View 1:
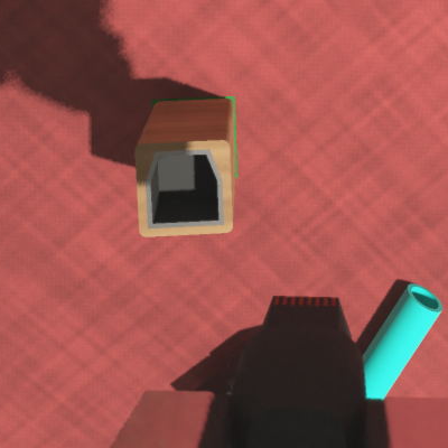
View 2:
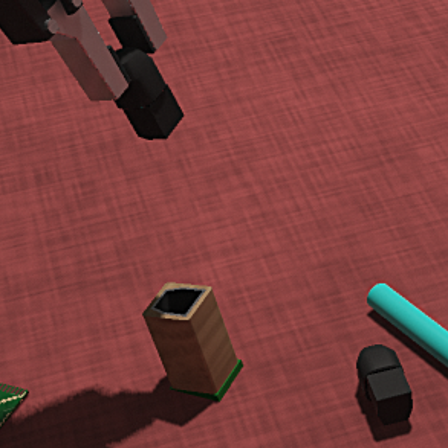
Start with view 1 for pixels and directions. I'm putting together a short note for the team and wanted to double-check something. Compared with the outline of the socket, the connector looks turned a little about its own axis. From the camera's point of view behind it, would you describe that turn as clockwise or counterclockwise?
Clockwise
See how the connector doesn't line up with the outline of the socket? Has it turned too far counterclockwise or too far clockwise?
clockwise
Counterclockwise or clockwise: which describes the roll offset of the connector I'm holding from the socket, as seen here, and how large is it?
Clockwise, 2.5°.
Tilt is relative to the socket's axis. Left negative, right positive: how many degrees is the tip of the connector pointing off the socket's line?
5.9°
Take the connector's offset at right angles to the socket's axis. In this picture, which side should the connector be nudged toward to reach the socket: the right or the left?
It should be nudged toward the left.
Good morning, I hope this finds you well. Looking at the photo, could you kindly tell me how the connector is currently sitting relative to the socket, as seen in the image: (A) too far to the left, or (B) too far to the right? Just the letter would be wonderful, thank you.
B
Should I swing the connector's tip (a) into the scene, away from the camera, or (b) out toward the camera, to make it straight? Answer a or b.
b
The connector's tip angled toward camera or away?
away
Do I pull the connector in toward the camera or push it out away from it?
Pull it in toward the camera, 1 mm.
